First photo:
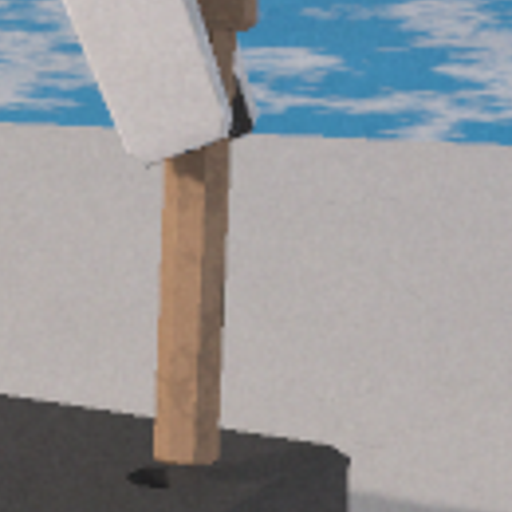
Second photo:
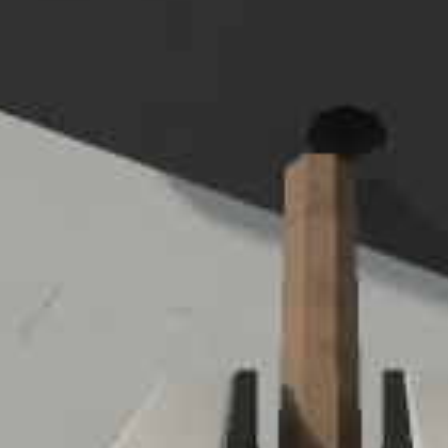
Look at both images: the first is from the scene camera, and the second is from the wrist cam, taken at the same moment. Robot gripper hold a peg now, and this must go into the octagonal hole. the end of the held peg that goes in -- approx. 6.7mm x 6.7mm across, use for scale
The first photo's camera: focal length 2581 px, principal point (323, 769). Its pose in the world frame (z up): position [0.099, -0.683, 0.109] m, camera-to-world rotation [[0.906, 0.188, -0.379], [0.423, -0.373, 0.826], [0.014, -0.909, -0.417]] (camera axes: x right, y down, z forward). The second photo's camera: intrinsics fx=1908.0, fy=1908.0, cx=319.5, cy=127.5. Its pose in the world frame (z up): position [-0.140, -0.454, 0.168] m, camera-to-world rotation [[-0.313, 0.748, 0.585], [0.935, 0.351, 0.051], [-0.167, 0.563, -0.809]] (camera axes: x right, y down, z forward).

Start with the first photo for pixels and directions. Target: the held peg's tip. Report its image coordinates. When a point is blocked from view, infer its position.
(185, 461)
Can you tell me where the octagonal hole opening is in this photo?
(163, 477)
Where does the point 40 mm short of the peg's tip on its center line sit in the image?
(200, 84)
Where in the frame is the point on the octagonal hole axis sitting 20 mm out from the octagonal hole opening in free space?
(160, 299)
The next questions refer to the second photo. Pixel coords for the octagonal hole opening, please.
(348, 139)
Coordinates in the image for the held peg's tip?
(320, 178)
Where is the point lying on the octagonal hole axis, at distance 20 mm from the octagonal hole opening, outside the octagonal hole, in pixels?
(313, 268)
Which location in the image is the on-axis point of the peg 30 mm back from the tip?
(320, 396)
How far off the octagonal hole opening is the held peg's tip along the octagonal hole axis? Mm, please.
2.7 mm
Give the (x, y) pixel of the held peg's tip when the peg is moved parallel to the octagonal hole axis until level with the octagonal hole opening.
(324, 162)
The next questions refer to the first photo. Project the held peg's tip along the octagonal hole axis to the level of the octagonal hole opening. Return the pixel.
(185, 485)
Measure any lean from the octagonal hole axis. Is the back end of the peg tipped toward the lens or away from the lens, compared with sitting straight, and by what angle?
Away from the lens, 9.3°
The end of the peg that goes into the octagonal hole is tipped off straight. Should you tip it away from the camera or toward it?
away
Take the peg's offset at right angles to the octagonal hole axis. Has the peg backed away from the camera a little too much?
No
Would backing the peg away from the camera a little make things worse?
No
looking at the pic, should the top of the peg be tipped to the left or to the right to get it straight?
left
